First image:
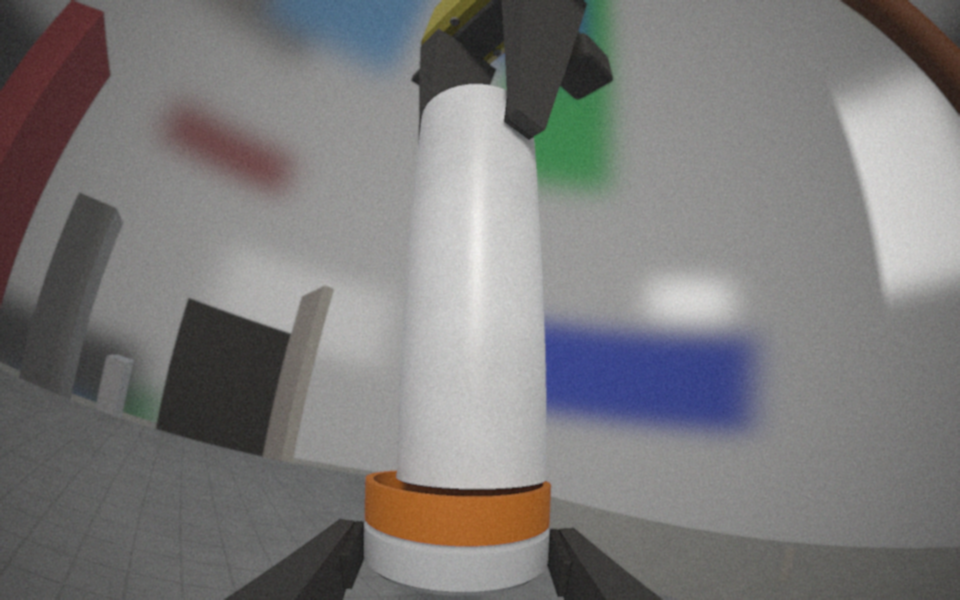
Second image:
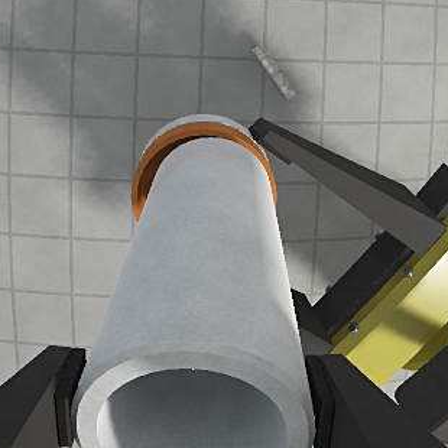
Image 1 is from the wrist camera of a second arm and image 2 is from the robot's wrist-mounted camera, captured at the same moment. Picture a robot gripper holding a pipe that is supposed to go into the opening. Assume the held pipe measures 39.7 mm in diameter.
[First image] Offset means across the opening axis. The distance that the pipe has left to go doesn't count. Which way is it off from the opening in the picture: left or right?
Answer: Right

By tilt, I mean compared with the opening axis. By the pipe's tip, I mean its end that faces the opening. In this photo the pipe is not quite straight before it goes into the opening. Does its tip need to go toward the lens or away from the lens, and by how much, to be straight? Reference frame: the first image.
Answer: Away from the lens, 2°

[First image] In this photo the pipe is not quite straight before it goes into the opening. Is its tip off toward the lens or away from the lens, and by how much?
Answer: Toward the lens, 2°
